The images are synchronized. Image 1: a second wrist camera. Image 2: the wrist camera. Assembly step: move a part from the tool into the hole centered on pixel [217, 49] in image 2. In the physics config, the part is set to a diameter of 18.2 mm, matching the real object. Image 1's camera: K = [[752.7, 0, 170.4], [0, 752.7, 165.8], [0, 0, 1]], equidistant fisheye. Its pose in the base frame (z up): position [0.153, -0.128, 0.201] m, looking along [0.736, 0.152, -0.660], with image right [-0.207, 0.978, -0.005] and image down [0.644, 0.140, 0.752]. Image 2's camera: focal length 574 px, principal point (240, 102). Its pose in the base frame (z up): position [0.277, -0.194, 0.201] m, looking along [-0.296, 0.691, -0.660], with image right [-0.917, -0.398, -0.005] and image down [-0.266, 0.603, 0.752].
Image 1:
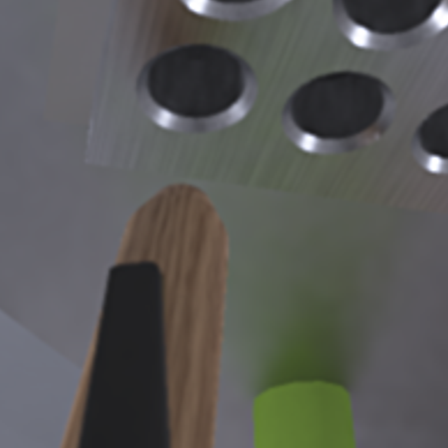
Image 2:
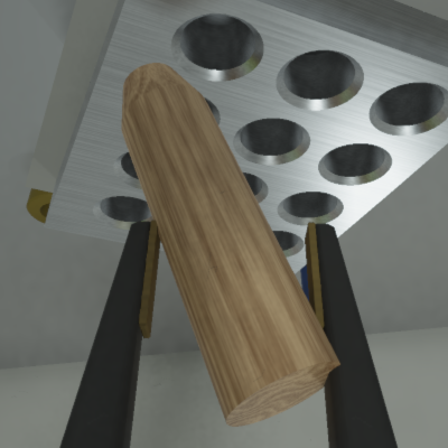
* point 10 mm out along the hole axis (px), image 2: (216, 79)
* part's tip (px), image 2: (150, 83)
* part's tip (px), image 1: (181, 212)
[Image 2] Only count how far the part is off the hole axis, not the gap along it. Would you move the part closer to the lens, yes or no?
No
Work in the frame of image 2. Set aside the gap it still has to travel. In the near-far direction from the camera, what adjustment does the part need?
Move it farther from the camera.
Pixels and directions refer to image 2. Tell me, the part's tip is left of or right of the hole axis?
left
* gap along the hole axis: 17 mm
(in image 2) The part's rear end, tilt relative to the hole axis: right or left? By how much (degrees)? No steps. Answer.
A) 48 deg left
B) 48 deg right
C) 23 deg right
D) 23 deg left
C
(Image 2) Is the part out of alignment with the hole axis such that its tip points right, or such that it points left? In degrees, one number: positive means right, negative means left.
-23
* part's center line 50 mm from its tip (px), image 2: (238, 288)
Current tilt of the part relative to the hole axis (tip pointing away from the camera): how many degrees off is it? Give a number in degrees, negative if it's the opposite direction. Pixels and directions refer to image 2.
5
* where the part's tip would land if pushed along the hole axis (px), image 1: (181, 145)
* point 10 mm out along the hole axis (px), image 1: (197, 129)
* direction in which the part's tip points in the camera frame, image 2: [-0.38, -0.68, 0.62]
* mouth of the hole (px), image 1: (196, 90)
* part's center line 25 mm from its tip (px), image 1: (167, 291)
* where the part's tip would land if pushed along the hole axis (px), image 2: (157, 31)
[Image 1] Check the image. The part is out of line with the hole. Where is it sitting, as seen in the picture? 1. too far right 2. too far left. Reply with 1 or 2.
2
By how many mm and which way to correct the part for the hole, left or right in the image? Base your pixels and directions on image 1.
3 mm right
